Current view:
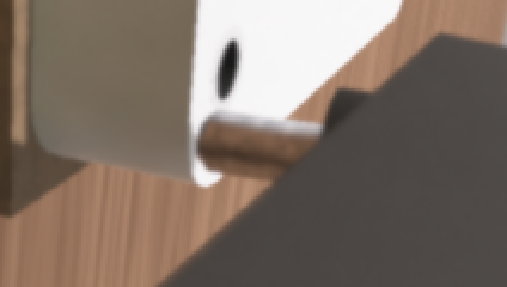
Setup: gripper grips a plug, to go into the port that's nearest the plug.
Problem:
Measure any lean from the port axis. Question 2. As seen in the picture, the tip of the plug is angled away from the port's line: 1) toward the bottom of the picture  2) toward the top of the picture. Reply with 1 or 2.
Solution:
1
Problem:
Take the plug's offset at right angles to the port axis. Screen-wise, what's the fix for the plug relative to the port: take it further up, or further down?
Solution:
Take it further up on the screen.
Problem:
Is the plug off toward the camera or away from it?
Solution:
toward
